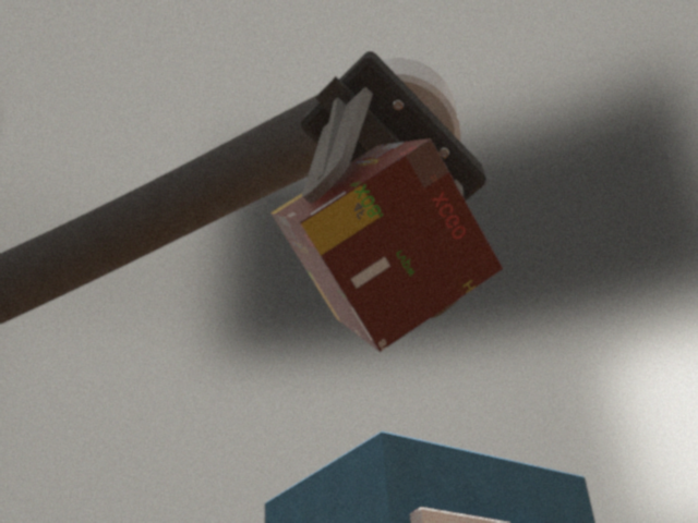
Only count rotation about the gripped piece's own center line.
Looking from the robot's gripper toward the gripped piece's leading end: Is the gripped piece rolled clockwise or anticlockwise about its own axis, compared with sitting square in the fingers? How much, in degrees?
15 deg anticlockwise

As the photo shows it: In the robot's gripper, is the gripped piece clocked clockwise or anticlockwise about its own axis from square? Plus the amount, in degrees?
15 deg clockwise
